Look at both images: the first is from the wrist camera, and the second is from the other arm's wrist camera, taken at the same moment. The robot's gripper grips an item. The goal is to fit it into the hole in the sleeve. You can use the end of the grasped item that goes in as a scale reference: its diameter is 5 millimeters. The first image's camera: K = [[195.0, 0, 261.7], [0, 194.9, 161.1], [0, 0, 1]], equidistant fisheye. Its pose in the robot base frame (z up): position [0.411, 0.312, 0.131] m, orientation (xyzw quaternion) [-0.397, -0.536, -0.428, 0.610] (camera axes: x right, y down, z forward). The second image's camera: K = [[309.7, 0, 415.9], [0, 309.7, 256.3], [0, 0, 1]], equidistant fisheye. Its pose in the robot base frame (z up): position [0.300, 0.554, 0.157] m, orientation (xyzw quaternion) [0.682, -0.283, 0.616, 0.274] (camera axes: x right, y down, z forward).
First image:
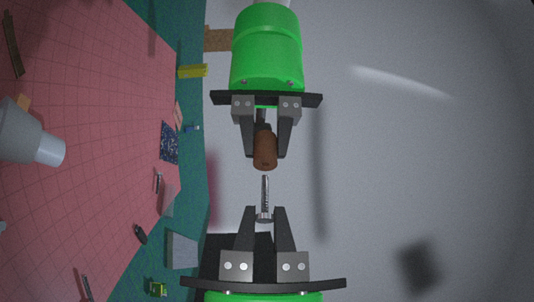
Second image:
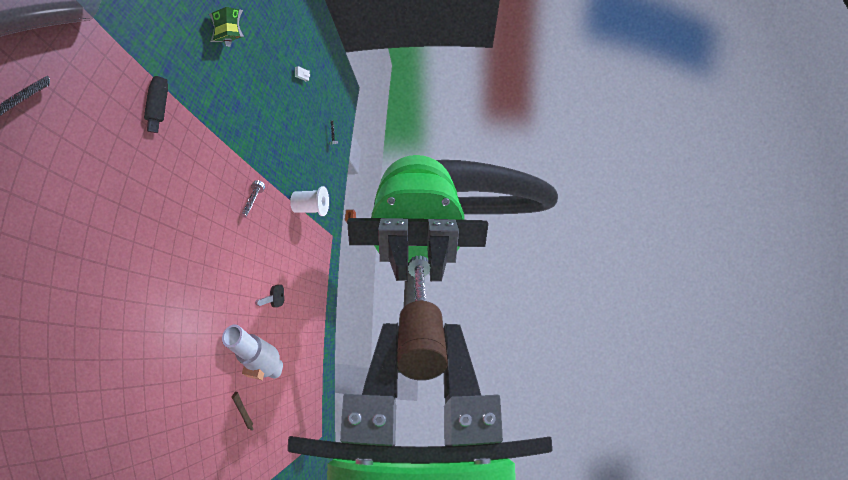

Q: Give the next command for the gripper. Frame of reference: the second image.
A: It's lined up and straight, so guide it straight in.
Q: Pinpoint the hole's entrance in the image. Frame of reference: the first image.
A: (265, 164)
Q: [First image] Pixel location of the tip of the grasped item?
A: (265, 175)
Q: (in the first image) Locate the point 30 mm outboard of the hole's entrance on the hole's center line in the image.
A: (264, 203)
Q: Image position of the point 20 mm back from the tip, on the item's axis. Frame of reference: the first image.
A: (264, 202)
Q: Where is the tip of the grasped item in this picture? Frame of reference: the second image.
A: (420, 303)
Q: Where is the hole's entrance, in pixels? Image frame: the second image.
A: (420, 317)
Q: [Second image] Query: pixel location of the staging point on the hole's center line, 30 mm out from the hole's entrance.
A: (419, 277)
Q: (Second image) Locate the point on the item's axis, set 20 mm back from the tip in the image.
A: (419, 278)
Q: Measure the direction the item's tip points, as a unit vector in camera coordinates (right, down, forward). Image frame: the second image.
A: [0.01, 0.50, -0.87]
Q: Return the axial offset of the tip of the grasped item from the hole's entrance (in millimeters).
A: 10
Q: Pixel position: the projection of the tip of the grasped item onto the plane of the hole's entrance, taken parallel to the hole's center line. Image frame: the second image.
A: (420, 317)
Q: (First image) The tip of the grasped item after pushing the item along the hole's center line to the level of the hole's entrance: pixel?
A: (265, 164)
